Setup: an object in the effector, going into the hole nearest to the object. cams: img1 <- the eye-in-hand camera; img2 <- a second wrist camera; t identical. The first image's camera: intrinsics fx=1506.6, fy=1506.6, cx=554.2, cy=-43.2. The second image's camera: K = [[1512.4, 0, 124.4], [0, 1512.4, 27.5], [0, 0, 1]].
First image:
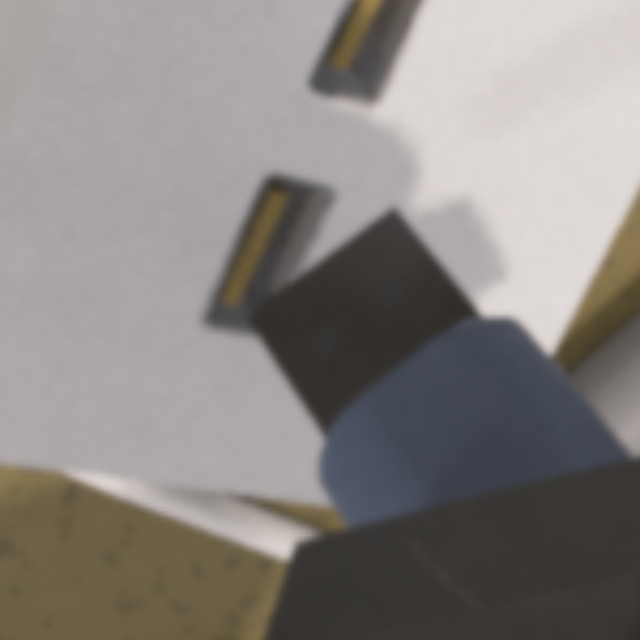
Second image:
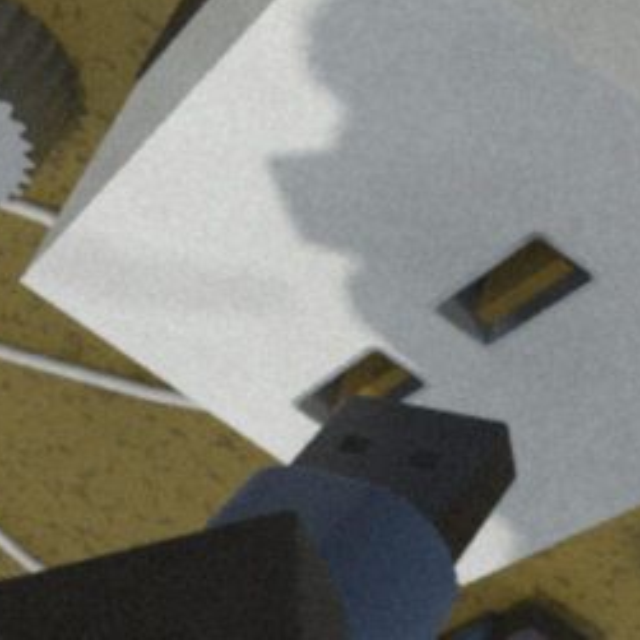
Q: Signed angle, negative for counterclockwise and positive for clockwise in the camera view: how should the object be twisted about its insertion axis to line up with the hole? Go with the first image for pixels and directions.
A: -39°
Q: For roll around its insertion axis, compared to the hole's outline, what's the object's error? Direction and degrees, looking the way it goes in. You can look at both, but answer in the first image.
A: Clockwise 39°
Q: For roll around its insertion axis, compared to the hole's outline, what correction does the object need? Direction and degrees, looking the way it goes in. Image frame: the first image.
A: Counterclockwise 39°
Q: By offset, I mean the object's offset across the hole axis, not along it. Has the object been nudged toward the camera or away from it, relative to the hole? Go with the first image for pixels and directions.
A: Toward it
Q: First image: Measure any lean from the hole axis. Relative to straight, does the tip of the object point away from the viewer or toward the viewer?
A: toward
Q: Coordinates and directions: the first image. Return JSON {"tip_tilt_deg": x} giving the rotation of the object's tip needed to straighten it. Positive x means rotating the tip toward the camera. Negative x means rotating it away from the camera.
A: {"tip_tilt_deg": -16}
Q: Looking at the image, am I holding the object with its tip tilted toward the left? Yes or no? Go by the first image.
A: Yes
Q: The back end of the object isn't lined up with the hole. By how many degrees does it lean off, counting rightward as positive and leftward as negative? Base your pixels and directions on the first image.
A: +10°
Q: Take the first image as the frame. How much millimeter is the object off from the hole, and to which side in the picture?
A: 4 mm to the right
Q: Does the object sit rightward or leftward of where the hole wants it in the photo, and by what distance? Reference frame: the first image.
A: Rightward, 4 mm
